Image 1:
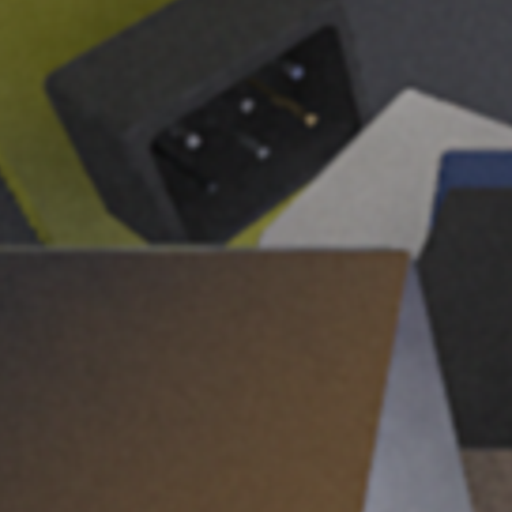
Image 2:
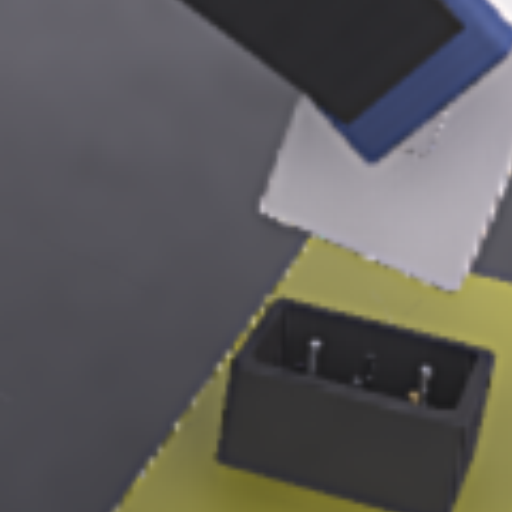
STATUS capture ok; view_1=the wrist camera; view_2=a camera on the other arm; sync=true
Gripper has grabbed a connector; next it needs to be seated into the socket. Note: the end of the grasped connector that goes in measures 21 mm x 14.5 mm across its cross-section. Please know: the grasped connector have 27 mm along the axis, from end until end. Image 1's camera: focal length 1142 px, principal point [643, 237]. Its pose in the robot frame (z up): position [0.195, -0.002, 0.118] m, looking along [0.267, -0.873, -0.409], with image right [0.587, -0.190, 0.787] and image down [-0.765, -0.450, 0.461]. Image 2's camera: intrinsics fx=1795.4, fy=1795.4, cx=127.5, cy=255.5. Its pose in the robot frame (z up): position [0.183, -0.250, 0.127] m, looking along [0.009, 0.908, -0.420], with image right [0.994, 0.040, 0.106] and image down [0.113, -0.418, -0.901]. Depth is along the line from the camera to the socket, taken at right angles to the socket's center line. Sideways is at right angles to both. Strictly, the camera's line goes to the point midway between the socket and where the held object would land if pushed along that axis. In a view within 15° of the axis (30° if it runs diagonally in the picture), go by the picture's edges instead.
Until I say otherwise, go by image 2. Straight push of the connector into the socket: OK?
No. Tilt the connector's rear end 10 deg to the left, pivoting on its leading end. Shift the connector 2 mm to the right. Then guide it straight in.
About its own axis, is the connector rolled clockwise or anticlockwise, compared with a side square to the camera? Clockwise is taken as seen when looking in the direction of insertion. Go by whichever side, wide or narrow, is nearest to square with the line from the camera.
clockwise
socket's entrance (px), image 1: [265, 136]
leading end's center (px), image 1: [352, 215]
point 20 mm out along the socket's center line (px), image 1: [415, 234]
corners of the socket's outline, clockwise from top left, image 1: [143, 141], [335, 17], [364, 132], [195, 255]
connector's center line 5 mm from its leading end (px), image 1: [399, 235]
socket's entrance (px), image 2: [366, 355]
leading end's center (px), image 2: [371, 228]
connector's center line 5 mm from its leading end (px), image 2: [388, 185]
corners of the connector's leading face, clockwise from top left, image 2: [294, 166], [481, 244], [455, 297], [255, 212]
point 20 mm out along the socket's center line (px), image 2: [399, 177]
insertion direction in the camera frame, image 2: [-0.11, 0.90, 0.42]
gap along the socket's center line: 14 mm
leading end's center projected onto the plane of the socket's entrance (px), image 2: [349, 351]
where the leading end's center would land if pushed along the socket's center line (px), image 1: [249, 147]
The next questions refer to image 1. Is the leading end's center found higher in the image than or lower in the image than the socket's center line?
lower
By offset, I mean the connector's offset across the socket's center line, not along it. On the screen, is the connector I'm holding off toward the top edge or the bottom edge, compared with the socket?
bottom
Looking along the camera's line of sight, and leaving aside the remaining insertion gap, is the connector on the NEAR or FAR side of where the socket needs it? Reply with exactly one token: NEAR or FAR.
NEAR
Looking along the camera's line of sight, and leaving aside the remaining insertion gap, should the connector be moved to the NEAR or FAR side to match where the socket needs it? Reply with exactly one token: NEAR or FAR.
FAR
